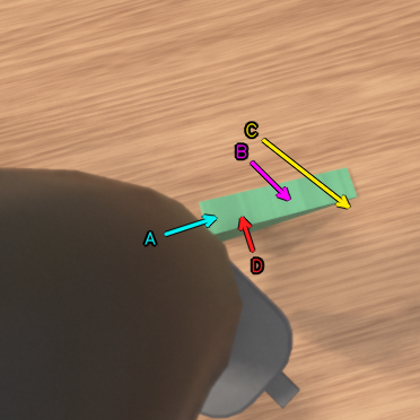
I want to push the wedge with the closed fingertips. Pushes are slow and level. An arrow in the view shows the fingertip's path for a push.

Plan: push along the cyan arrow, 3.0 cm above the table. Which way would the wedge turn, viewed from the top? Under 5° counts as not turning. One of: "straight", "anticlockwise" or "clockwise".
straight
